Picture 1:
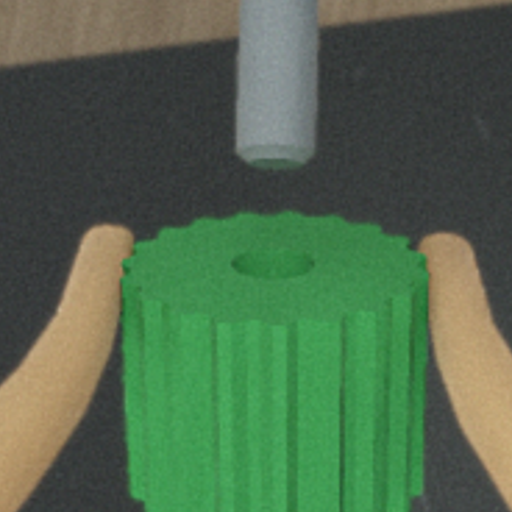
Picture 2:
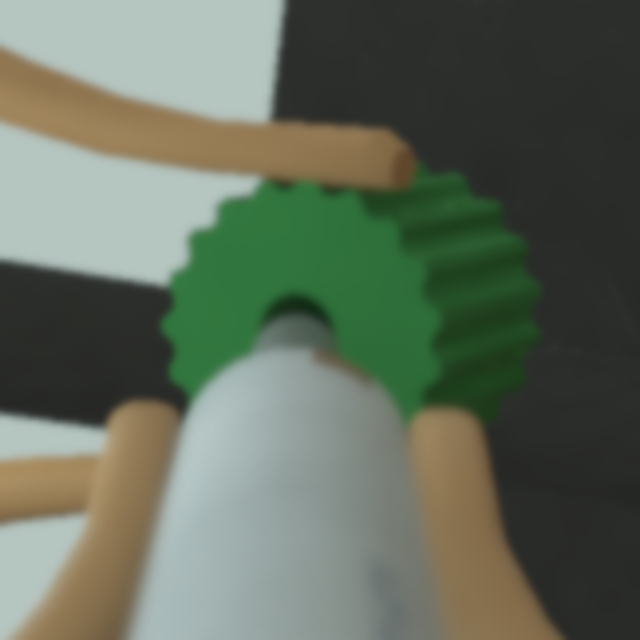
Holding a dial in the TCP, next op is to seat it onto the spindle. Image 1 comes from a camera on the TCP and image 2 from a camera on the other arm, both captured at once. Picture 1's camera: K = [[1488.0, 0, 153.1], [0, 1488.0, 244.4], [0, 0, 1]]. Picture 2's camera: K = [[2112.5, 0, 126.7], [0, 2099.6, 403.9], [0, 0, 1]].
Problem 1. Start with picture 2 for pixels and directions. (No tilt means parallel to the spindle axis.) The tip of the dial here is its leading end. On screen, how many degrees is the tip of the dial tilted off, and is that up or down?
2°, up
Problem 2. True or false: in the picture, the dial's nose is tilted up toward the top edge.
True
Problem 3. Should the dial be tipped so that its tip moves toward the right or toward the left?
Its tip should move toward the right.
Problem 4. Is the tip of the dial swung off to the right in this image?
No.
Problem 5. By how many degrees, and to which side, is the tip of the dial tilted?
29° to the left
